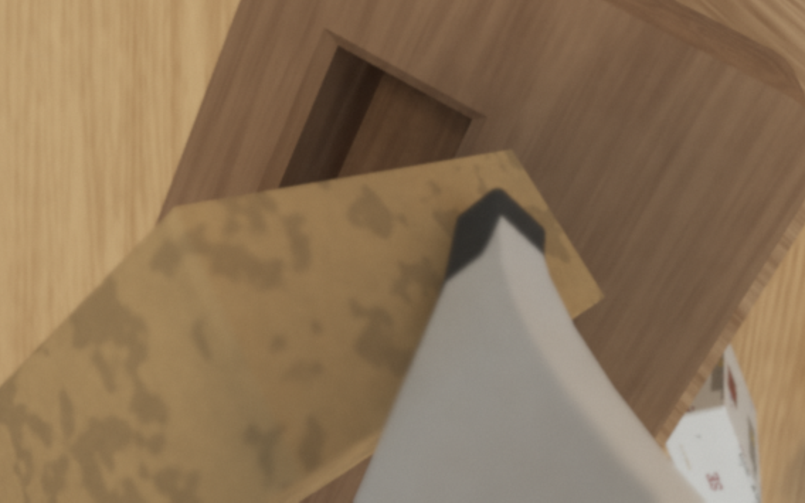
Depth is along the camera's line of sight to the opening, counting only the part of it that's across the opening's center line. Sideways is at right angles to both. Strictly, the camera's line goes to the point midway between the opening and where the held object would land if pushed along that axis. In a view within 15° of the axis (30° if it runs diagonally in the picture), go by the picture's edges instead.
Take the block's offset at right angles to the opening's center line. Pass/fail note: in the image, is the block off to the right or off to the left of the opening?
Off to the right
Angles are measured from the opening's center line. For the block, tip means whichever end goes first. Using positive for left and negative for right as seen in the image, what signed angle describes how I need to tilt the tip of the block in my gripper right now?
18°
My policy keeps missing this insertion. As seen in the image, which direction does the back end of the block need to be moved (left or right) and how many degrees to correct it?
Right, 18 degrees
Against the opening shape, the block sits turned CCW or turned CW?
CW
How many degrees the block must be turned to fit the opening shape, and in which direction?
23° counterclockwise
